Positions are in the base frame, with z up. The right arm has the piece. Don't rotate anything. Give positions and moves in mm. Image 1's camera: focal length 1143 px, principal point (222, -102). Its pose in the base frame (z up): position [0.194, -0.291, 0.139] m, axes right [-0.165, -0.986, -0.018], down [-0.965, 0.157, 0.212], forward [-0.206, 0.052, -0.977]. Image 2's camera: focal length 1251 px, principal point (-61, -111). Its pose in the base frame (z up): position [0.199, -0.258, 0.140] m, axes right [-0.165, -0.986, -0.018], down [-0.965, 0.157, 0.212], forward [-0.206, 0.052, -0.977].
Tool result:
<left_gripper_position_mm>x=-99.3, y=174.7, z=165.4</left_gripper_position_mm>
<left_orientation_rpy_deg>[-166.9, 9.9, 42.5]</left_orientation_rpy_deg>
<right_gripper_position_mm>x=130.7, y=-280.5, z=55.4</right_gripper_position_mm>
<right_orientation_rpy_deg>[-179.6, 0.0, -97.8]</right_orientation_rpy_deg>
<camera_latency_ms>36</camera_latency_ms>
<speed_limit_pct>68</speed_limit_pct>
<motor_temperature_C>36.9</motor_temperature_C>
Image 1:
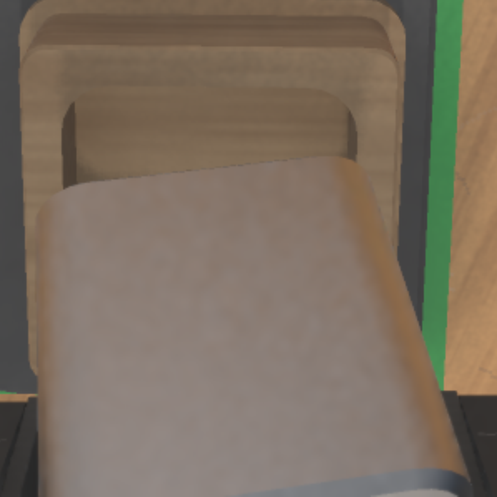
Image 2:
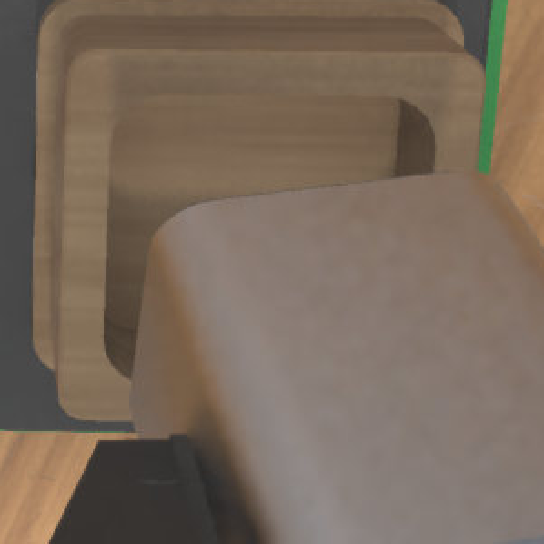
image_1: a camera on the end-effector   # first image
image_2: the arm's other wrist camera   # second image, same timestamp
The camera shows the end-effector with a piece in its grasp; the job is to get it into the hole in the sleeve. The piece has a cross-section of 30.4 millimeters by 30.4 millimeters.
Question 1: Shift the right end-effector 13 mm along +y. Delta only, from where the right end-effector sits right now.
x=0.0, y=13.0, z=0.0
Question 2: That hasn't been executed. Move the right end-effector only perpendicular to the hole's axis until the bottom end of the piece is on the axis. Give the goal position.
x=128.8, y=-280.1, z=55.4
